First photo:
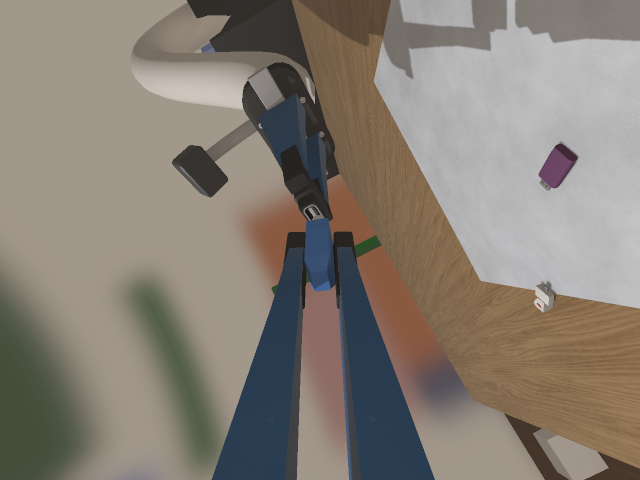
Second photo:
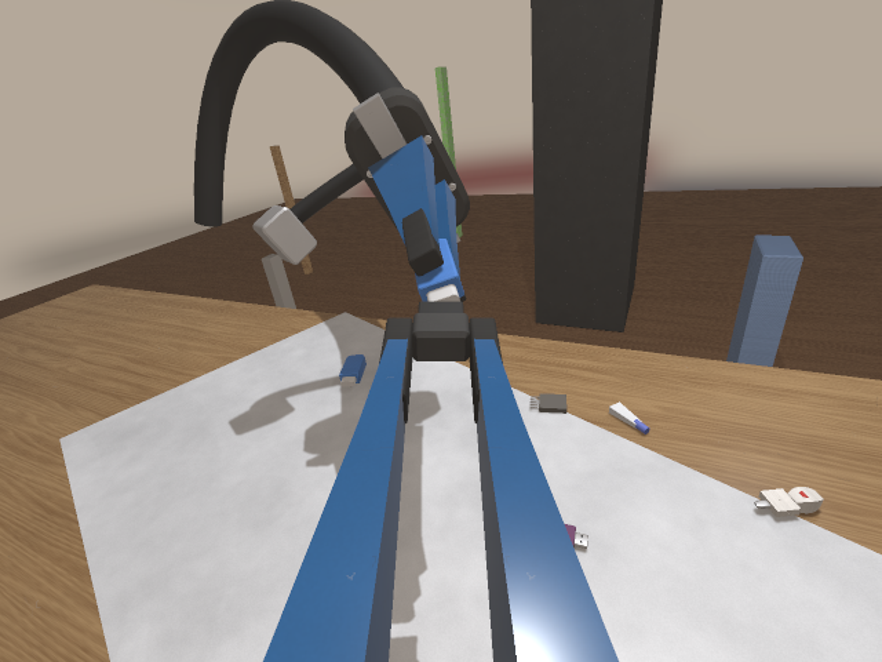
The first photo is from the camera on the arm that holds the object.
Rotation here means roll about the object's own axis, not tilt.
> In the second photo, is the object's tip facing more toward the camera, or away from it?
toward

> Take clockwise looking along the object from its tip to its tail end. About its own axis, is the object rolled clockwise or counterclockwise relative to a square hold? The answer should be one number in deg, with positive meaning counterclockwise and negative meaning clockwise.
-10

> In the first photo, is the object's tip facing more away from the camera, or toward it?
away

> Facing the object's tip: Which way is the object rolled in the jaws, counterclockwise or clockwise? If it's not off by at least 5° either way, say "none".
clockwise
